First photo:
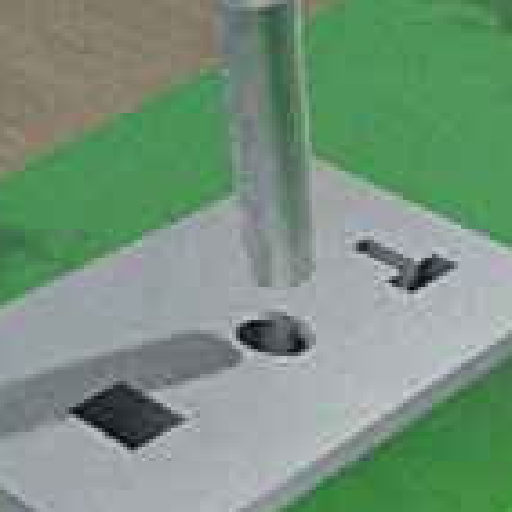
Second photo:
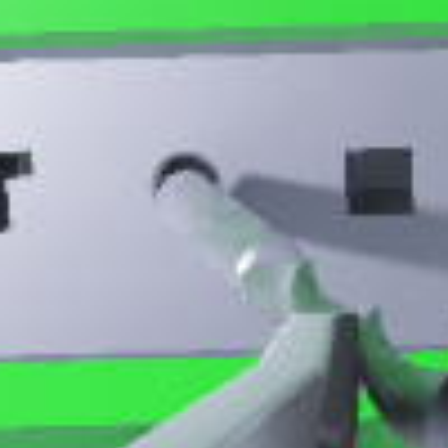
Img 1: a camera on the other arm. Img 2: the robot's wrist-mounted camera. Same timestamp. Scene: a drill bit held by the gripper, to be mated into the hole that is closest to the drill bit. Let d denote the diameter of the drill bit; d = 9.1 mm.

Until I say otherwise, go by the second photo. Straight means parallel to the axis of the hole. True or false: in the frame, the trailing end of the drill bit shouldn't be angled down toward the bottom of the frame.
True

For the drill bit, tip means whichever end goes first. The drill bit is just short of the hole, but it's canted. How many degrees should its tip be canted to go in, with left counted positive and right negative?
-22°

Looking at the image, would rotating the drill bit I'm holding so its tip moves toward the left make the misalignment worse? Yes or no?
Yes

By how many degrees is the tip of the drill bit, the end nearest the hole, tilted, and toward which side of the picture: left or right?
22° to the left
